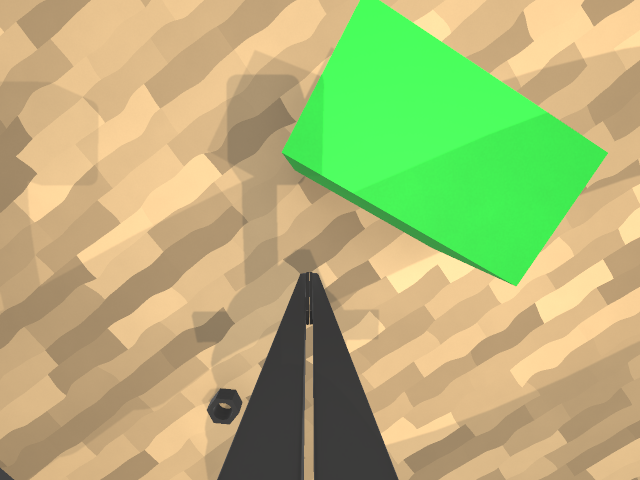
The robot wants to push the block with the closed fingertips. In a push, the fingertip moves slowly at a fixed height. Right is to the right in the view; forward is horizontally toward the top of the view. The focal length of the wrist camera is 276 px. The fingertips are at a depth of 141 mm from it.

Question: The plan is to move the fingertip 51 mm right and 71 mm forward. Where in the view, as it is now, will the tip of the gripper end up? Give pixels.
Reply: [417, 134]

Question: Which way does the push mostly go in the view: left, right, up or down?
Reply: up

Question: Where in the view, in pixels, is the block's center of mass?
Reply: [409, 163]

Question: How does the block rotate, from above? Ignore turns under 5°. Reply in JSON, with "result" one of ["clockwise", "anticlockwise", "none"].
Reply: {"result": "clockwise"}

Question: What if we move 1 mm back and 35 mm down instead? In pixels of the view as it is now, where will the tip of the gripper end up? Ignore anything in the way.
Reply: [309, 264]

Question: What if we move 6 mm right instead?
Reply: [320, 278]

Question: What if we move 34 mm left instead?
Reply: [242, 279]
